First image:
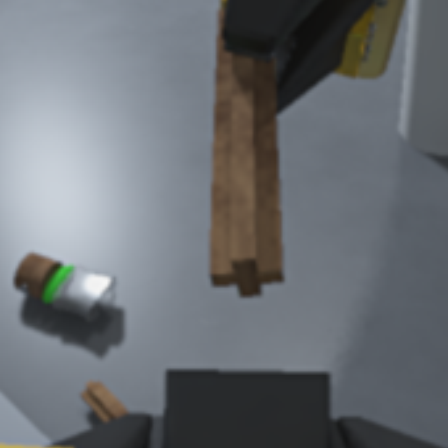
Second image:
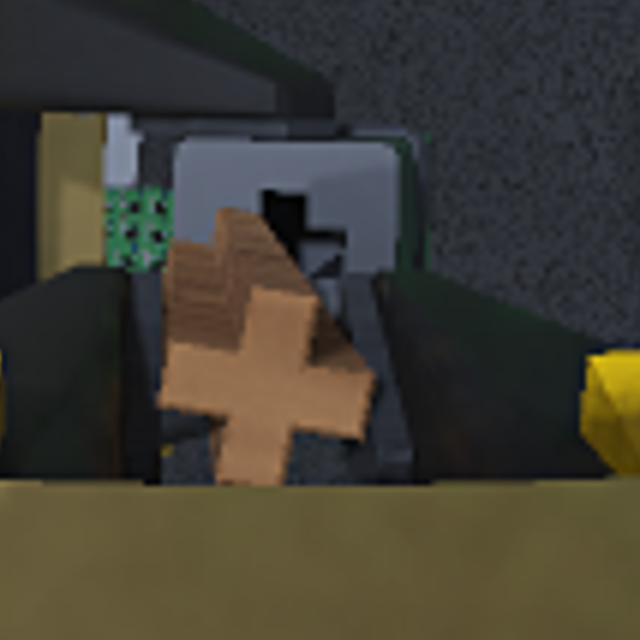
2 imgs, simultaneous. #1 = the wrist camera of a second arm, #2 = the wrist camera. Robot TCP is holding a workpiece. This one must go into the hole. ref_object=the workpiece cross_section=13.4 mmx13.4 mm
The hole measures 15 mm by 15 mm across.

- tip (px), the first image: (246, 280)
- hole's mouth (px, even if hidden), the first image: (244, 384)
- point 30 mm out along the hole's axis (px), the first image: (246, 229)
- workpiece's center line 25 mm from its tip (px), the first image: (246, 174)
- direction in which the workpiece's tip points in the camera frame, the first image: [0.02, 0.83, -0.56]
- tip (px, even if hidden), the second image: (227, 267)
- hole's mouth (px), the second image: (283, 252)
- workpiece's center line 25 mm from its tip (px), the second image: (235, 294)
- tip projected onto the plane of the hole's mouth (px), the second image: (255, 251)
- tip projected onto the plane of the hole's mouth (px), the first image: (245, 381)
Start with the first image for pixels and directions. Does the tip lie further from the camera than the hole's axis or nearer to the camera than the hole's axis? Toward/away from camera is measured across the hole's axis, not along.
nearer
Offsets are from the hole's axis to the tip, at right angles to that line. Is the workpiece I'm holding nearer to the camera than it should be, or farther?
It's nearer than it should be.
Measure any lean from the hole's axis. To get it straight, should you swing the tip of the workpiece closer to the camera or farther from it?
farther
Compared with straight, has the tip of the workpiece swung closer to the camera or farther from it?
closer
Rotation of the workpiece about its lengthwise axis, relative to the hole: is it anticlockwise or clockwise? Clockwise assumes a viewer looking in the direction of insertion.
clockwise
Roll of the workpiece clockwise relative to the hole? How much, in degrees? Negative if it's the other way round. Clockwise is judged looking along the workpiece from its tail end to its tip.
+9
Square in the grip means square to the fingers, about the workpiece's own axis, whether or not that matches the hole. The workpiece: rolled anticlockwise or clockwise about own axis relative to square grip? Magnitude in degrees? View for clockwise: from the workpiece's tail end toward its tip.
9 degrees clockwise
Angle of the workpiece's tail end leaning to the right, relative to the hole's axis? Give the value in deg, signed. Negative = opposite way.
-1
